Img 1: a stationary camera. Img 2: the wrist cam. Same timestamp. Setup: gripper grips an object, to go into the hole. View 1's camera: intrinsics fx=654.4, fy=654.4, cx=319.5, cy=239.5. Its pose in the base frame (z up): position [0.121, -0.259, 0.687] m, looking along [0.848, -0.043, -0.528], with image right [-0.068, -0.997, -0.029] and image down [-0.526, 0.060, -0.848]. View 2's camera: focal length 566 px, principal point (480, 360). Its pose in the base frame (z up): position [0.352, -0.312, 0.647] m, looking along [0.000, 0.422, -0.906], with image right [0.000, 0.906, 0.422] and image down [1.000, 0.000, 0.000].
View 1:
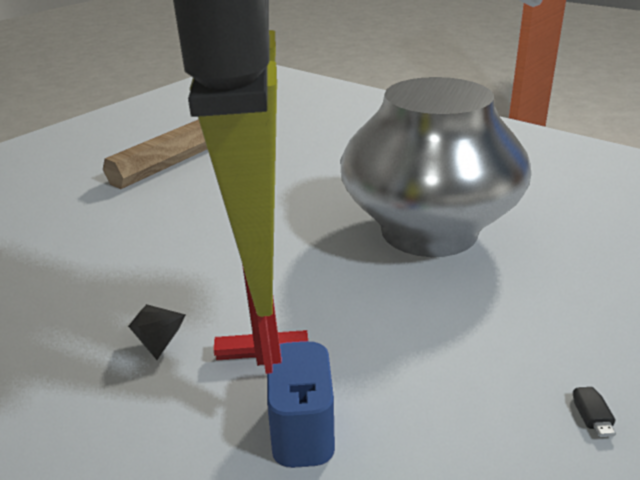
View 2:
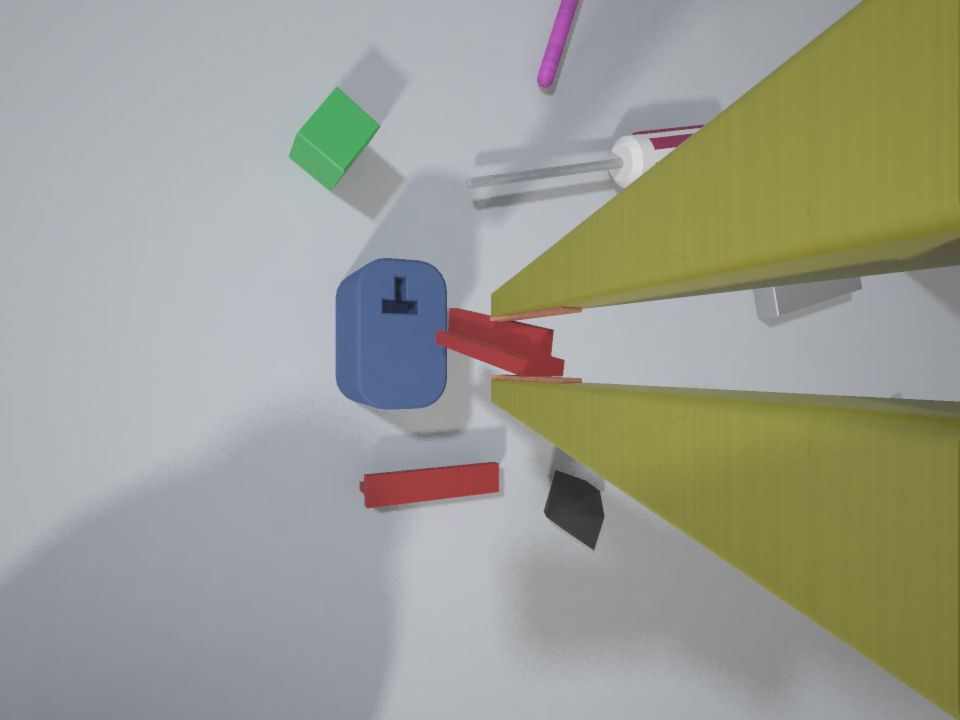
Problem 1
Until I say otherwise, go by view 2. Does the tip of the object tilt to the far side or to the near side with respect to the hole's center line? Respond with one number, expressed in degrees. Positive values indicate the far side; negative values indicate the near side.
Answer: 0
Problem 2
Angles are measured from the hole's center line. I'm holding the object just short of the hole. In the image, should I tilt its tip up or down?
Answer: Down
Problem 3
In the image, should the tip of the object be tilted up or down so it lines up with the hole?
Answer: down
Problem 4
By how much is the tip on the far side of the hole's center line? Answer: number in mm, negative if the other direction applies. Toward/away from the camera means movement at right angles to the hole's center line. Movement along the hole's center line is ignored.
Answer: 11.3
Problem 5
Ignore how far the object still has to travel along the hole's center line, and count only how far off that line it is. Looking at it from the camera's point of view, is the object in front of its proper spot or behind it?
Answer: behind
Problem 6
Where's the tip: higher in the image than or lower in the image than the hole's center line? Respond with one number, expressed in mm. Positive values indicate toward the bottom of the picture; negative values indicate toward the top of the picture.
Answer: 13.0
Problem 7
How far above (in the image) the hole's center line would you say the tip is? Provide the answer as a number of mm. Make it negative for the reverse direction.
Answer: -13.0
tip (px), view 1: (269, 366)
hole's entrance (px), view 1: (302, 393)
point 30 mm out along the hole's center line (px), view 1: (299, 341)
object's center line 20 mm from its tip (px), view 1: (263, 327)
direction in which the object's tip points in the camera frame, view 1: [0.09, 0.92, 0.37]
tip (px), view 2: (452, 325)
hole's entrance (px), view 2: (401, 295)
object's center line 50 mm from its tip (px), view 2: (542, 352)
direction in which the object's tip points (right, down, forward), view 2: [-0.46, -0.18, 0.87]
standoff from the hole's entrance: 8.2 mm
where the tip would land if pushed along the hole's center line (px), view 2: (443, 327)
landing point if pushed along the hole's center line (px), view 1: (270, 380)
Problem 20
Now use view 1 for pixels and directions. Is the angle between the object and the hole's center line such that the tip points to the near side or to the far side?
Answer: near side
